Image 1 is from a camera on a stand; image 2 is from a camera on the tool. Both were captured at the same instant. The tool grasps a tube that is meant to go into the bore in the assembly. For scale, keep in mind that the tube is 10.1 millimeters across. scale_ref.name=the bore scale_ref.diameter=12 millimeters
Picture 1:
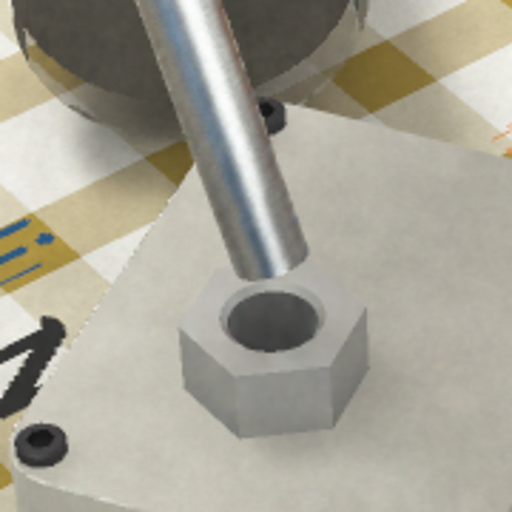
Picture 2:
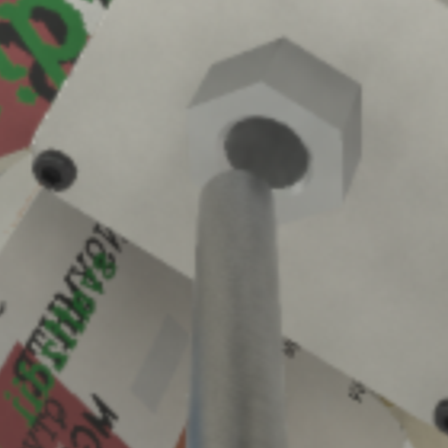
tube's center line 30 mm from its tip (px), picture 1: (197, 54)
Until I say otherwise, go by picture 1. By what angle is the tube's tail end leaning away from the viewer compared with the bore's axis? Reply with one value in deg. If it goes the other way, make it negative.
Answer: +17
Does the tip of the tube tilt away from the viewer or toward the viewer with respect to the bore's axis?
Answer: toward
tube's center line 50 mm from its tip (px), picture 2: (236, 416)
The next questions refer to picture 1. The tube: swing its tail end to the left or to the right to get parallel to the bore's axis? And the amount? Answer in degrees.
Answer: right, 14°
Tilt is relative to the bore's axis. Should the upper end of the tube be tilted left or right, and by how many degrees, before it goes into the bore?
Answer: Right, 14 degrees
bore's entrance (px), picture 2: (264, 157)
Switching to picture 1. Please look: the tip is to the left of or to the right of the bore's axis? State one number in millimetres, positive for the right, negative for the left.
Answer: +0.4
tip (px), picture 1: (272, 261)
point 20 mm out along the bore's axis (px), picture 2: (219, 250)
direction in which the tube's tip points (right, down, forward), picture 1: [0.25, 0.81, 0.52]
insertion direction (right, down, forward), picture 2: [0.29, -0.52, 0.80]
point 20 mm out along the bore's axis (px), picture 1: (264, 200)
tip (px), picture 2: (236, 205)
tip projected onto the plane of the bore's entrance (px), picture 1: (276, 320)
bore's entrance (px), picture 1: (272, 316)
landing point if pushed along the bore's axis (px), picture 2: (258, 159)
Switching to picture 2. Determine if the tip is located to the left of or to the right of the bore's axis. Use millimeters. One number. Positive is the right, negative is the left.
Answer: -0.6
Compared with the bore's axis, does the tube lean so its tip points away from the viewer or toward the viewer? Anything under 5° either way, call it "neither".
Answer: away
